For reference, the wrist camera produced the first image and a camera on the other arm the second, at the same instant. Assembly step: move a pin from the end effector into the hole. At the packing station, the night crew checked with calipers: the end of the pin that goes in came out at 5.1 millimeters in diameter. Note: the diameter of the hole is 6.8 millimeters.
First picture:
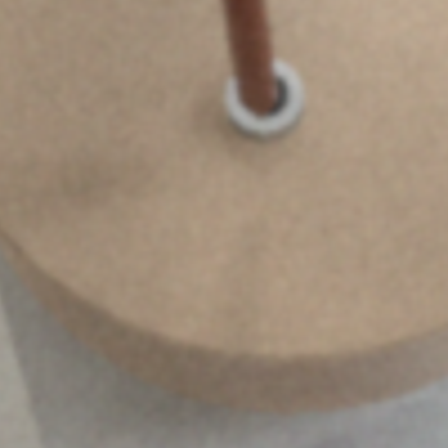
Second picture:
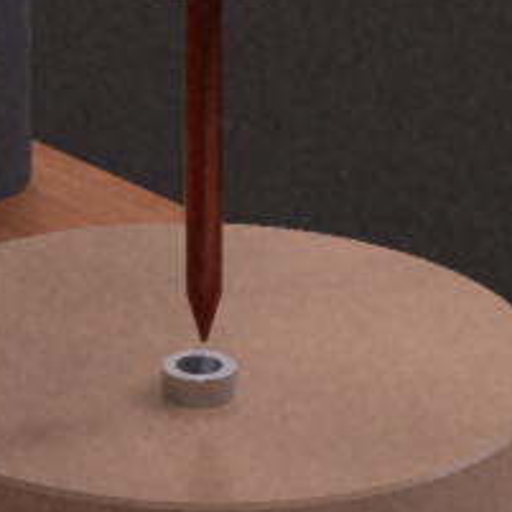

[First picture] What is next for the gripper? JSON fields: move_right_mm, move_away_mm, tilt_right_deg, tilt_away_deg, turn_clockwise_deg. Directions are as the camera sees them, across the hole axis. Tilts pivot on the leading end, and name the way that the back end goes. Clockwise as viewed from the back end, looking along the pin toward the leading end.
{"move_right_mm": 0.8, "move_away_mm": 5.7, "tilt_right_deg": 1, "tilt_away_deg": 0, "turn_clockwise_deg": 0}
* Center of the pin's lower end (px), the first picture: x=260, y=117
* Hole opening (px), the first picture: x=265, y=94
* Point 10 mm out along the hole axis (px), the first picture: x=262, y=64
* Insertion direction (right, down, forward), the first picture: [0.00, 0.50, 0.87]
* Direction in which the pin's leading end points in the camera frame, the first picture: [0.02, 0.50, 0.86]
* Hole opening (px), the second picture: x=199, y=364
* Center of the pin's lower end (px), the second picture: x=204, y=342
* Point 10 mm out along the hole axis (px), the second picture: x=200, y=299
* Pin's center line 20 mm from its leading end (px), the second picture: x=204, y=206
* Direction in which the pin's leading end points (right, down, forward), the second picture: [-0.02, 0.92, 0.38]
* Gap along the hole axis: 0.60 cm
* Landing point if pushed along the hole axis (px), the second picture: x=203, y=381
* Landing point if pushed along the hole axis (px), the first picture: x=261, y=134
